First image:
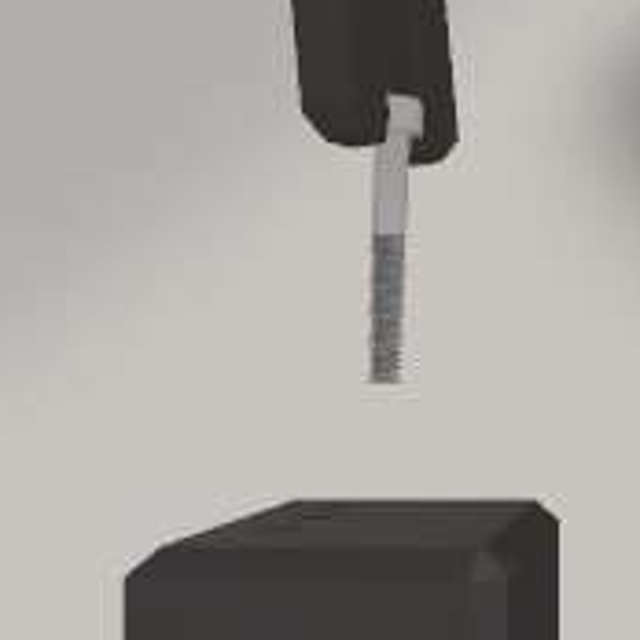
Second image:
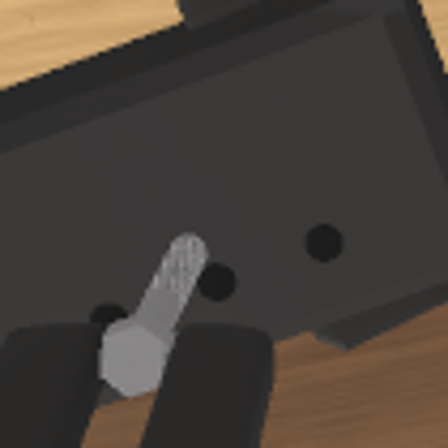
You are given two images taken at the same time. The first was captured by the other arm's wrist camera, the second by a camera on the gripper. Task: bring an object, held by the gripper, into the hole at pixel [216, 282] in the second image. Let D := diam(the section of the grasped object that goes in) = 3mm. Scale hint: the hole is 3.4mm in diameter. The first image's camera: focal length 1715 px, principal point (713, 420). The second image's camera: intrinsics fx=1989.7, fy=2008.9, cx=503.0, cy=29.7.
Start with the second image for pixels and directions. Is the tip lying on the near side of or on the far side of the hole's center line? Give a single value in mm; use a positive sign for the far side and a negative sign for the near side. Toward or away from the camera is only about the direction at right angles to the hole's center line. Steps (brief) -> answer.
The second image: tip at (189, 251), hole at (216, 282)
The first image: tip at (384, 384), hole at (309, 518)
Let g be the gap along the axis, d the offset away from the second image's camera, and s the offset to the right in the second image
s ≈ -2.9 mm
In the second image it looks -1.7 mm out along the axis: 0.35 g + 0.94 d + 0.02 s = -1.7
In the first image it looks 10.9 mm out along the axis: 1.0 g + 0.07 d - 0.06 s = 10.9
Solving: g = 11.1 mm, d = -5.9 mm
Answer: -5.9
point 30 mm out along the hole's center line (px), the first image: (308, 156)
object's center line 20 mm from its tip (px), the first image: (391, 141)
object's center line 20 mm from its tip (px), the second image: (142, 344)
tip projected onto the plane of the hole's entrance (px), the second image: (204, 208)
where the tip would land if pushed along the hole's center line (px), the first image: (384, 520)
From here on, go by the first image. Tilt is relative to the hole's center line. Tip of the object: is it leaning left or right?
Left.
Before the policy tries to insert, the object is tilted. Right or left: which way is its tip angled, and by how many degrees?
Left, 2 degrees
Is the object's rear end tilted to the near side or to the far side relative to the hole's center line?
far side
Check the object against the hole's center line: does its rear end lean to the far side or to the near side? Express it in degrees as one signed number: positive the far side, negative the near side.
2
